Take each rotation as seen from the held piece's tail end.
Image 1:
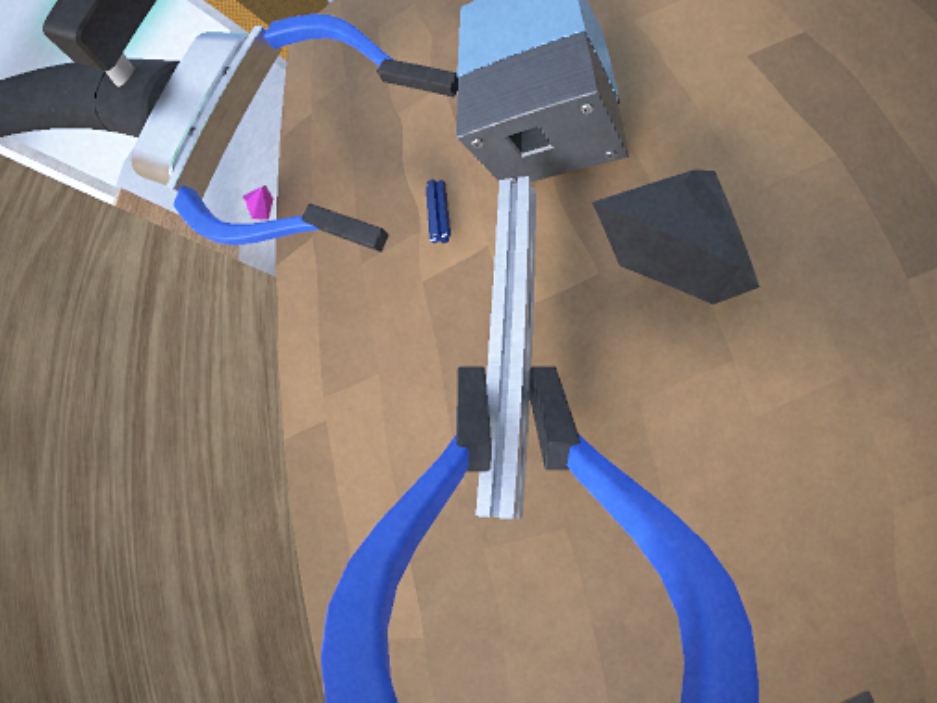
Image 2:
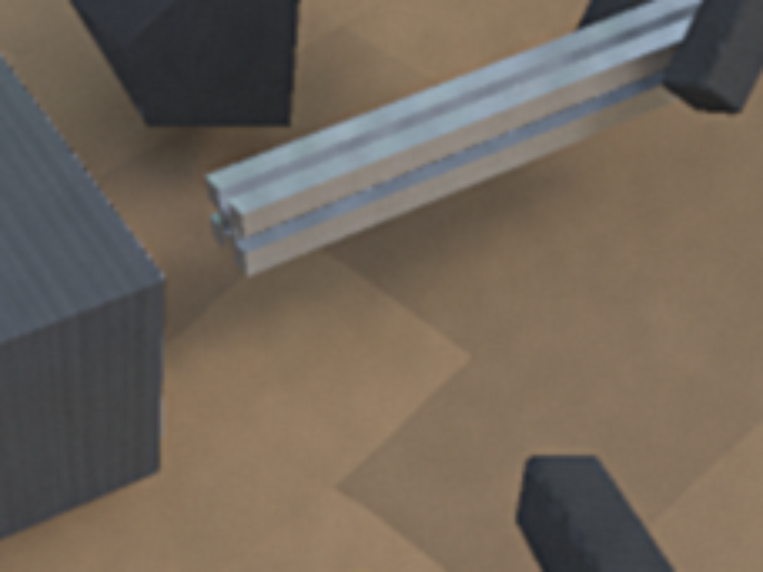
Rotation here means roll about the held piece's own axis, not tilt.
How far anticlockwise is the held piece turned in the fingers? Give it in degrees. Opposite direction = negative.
21
